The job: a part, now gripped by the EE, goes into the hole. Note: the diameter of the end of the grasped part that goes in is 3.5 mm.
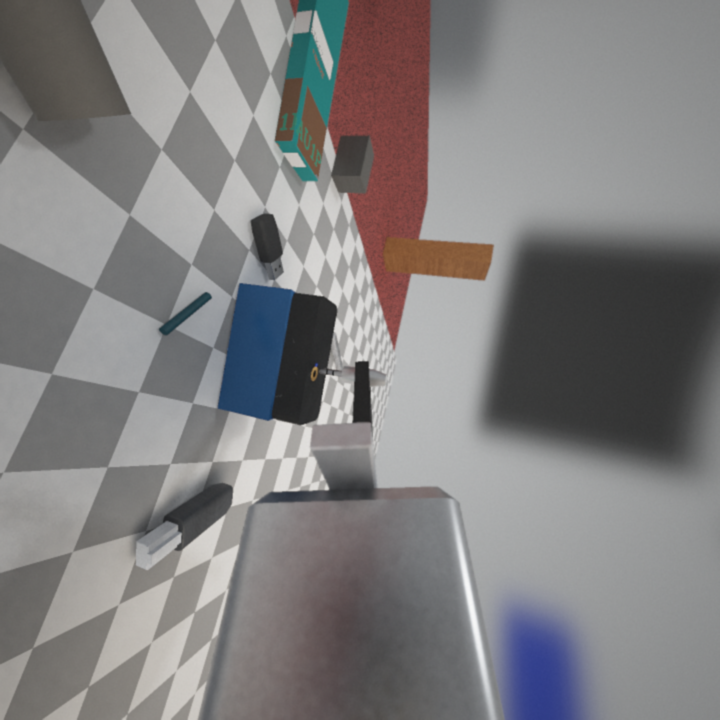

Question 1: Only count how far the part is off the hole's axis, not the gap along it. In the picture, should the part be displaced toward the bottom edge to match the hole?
Yes
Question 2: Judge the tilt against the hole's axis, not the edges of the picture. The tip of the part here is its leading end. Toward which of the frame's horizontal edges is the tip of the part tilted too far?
Toward the bottom edge
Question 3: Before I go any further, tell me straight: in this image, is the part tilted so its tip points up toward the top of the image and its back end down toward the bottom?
No
